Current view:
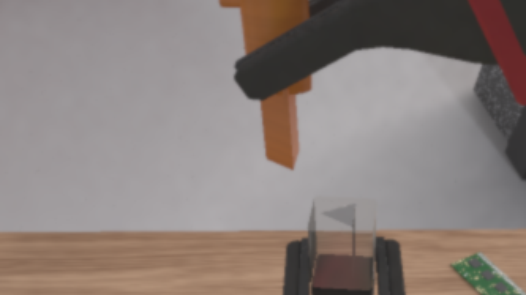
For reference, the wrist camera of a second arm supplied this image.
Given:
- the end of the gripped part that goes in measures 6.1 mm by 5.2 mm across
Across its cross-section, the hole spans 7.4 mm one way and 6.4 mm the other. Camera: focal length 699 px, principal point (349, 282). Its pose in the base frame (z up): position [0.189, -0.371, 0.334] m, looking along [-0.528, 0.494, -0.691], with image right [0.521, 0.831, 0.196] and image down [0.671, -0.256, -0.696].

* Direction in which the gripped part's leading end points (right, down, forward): [0.01, 0.74, 0.67]
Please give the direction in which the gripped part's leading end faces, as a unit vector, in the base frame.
[0.14, 0.15, -0.98]
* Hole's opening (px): (342, 214)
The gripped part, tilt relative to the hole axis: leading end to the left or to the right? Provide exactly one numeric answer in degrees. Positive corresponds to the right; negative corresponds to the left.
0.0
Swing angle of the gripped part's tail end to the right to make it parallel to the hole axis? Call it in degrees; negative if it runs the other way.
0.0
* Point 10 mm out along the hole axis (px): (342, 170)
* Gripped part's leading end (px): (286, 160)
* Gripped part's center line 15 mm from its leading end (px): (279, 77)
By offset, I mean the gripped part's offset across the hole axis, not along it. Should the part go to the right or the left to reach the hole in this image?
The right
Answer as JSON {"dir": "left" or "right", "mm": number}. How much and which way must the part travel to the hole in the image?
{"dir": "right", "mm": 9.7}
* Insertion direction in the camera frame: [0.01, 0.74, 0.67]
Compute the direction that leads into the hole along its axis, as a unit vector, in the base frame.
[0.14, 0.15, -0.98]
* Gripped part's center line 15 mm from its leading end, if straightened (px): (279, 77)
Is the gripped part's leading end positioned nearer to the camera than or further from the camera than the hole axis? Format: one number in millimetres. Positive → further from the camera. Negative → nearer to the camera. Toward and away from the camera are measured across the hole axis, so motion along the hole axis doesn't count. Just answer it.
-6.3
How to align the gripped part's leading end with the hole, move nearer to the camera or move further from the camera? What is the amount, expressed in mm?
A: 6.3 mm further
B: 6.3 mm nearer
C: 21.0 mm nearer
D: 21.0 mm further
A
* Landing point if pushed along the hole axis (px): (292, 236)
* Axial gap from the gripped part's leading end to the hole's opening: 16.5 mm
